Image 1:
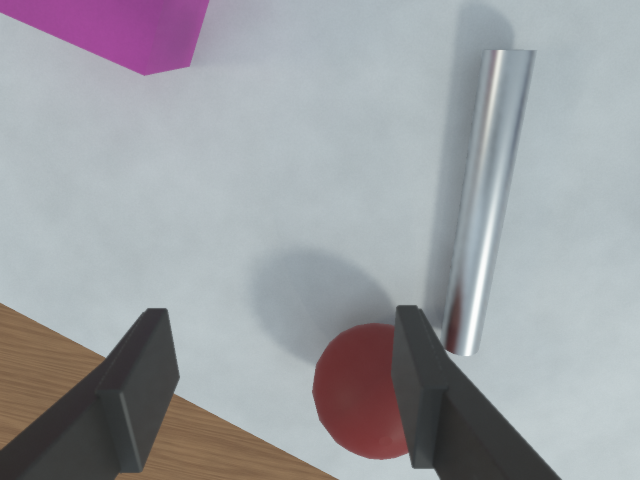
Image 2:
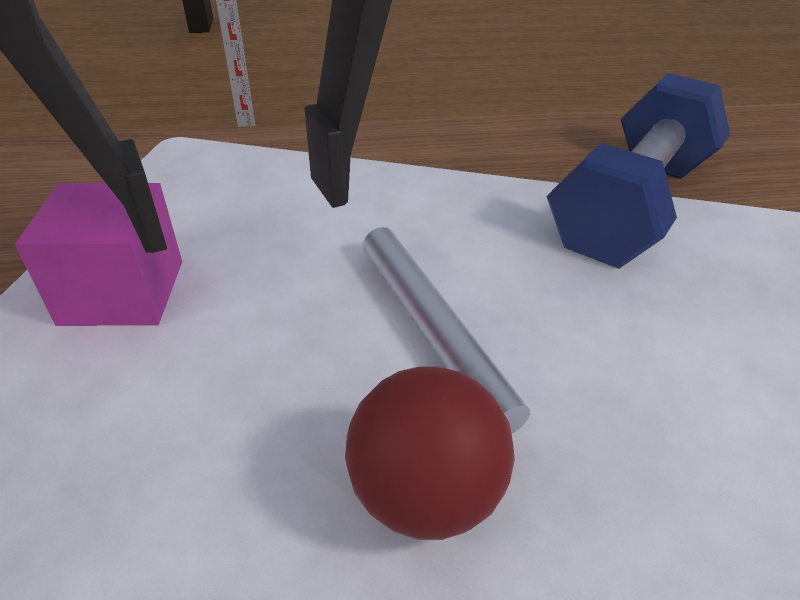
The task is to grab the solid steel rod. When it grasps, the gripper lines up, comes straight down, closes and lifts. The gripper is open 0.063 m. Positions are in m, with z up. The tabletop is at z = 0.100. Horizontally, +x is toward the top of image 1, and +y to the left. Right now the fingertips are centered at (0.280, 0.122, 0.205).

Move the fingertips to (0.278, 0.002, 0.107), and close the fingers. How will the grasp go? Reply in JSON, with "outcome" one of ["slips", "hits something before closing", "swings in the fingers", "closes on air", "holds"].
{"outcome": "hits something before closing"}
